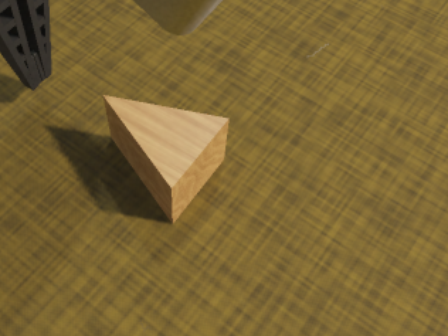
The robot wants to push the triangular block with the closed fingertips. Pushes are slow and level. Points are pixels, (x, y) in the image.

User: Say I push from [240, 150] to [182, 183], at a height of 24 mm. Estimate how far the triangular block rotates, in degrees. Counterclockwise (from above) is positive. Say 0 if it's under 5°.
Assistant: -10
